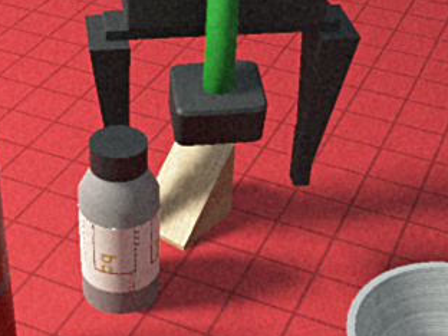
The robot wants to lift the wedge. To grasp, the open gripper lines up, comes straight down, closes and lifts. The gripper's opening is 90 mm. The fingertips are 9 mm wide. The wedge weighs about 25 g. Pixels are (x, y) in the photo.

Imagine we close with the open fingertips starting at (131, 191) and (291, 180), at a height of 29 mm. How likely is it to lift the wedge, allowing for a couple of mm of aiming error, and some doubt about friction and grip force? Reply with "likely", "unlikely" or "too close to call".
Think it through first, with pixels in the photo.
Way in: clear.
The fingers overlap it by 11 mm from their tips.
They meet a corner or a slope.
That's too steep for friction to hold.
Answer: unlikely
